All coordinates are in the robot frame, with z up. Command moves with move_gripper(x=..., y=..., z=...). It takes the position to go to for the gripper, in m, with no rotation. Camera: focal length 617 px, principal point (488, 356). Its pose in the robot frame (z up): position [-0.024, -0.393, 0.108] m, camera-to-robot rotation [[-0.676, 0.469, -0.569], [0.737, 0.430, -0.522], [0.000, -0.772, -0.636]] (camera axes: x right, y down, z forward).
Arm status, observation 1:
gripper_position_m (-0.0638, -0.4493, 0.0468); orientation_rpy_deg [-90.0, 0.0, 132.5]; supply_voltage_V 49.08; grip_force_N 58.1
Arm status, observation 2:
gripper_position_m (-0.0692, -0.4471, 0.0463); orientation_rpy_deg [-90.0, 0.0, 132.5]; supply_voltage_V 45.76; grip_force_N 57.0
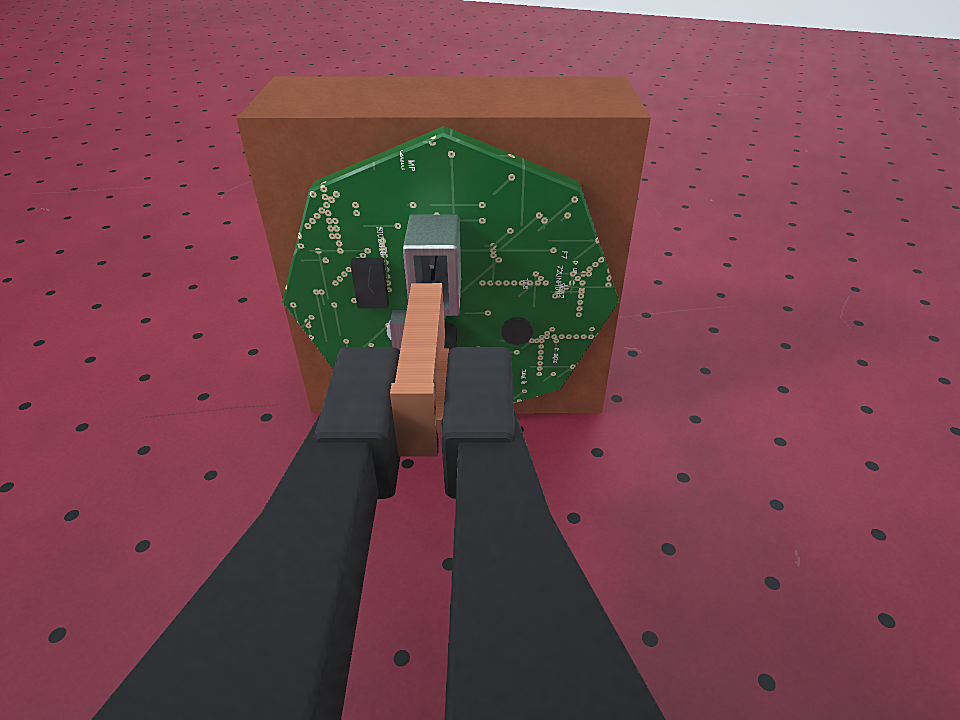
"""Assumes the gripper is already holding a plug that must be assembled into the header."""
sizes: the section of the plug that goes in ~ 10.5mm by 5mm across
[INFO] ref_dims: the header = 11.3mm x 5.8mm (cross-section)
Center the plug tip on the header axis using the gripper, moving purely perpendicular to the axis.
move_gripper(x=-0.0692, y=-0.4471, z=0.0463)
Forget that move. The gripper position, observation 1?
(-0.0638, -0.4493, 0.0468)
